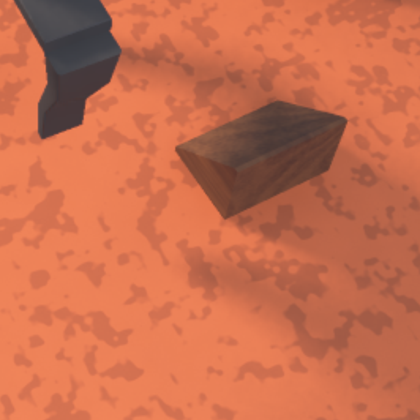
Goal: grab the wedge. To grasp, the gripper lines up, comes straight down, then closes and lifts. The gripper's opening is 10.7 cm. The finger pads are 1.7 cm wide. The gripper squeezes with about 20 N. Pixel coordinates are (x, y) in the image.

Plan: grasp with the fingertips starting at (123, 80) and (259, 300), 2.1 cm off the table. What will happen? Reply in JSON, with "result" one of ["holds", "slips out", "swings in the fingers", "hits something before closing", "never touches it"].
{"result": "never touches it"}
